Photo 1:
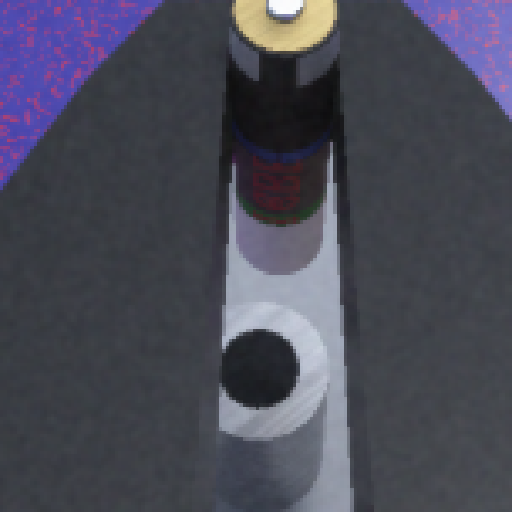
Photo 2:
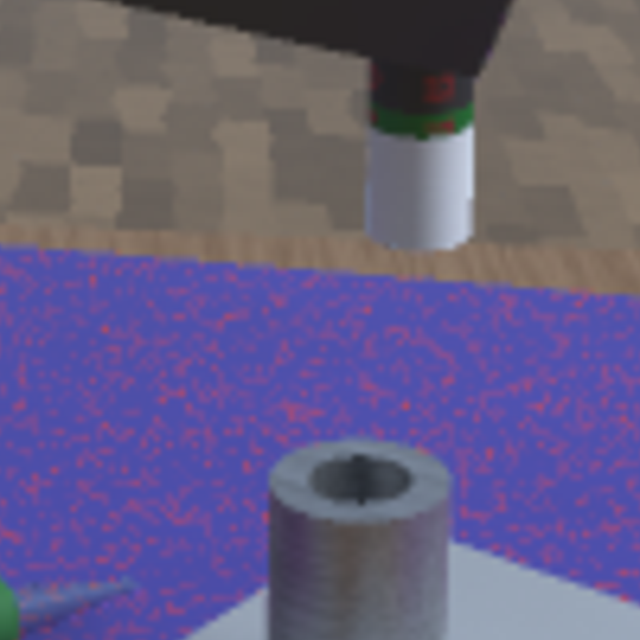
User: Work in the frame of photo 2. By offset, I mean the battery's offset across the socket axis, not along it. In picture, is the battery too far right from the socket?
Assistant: Yes

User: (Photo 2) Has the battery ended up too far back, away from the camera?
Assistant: No

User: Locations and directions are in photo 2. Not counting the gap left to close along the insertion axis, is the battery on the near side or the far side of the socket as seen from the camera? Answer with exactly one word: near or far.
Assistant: near

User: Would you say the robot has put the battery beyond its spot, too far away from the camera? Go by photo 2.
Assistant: No
